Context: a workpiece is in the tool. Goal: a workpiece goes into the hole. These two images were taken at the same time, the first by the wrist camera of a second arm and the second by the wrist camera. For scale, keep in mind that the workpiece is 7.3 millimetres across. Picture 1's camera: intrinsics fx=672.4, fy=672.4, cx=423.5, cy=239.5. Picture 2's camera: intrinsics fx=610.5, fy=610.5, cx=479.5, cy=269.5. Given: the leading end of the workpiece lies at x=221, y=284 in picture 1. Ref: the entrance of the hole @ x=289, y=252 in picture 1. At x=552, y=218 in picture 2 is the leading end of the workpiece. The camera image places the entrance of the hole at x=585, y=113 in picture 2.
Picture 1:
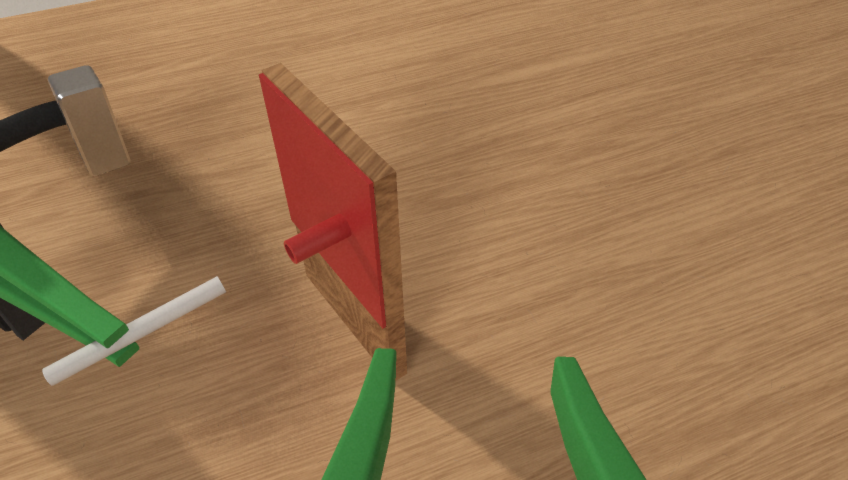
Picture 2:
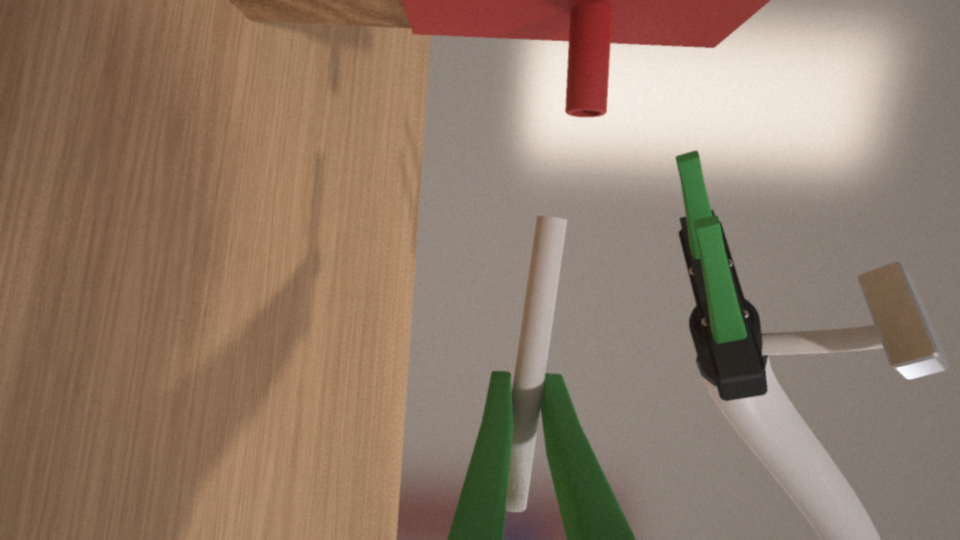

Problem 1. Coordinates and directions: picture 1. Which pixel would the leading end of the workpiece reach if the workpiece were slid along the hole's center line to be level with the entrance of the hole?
x=282, y=253
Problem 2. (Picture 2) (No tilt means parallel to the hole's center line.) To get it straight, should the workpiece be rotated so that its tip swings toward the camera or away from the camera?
Toward the camera
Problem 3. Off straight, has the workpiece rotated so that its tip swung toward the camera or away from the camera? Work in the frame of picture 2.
Away from the camera
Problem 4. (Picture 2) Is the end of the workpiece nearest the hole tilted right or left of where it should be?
right
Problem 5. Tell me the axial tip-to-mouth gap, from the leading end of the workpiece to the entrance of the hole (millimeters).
27 mm
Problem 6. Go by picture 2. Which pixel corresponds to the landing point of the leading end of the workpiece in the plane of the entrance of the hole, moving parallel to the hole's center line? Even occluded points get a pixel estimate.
x=557, y=104
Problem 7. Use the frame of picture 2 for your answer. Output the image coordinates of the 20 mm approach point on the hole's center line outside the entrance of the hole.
x=581, y=192
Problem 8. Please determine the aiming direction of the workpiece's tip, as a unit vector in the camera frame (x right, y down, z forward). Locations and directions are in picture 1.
[0.83, -0.47, 0.29]
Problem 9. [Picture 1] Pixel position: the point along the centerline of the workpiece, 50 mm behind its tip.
x=100, y=349
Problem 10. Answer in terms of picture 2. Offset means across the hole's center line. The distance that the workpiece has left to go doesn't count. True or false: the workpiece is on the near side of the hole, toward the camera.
True
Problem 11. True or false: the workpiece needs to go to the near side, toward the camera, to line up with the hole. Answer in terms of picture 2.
False
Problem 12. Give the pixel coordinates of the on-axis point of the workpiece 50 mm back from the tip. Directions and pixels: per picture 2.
x=522, y=423
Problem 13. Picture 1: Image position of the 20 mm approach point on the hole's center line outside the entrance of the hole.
x=244, y=276
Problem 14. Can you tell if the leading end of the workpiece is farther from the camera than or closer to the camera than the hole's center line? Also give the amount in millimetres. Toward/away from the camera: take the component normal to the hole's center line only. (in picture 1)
Farther, 12 mm
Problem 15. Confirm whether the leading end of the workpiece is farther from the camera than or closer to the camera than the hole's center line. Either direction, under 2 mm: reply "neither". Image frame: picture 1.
Farther
